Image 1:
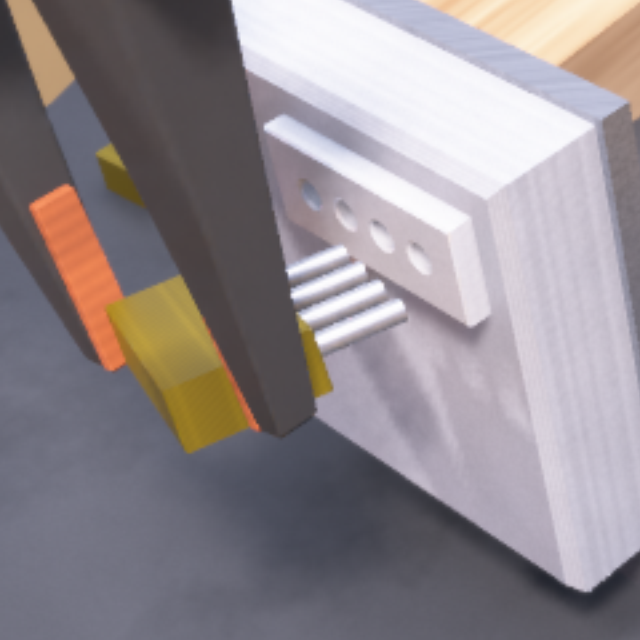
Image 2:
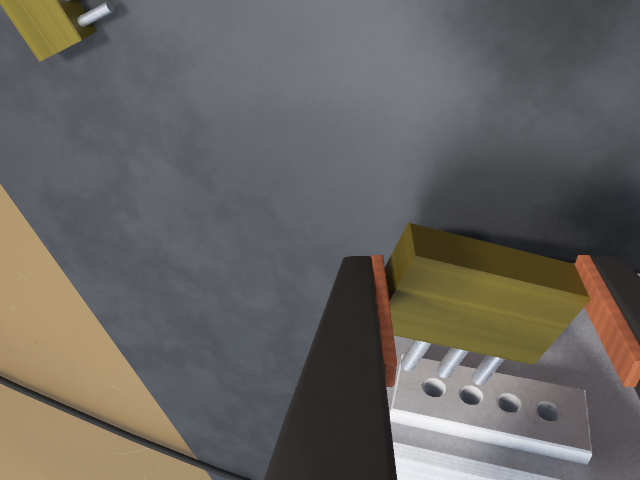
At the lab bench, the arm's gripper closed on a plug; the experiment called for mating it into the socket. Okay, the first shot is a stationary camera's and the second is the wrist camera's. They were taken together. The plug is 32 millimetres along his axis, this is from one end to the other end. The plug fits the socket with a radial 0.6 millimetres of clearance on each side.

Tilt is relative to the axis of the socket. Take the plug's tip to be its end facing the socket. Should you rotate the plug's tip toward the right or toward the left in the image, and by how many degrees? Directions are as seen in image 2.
Toward the right, 17.0°
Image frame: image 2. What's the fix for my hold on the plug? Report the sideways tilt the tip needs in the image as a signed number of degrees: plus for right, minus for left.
17.0°
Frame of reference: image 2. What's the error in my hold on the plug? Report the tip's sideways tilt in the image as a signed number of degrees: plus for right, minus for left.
-17.0°
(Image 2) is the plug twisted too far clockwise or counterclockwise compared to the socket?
counterclockwise
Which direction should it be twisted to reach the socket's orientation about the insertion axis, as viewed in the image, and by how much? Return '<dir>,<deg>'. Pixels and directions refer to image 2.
clockwise,14.8
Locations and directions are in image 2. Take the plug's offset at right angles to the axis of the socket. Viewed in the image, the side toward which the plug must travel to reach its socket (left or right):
Right
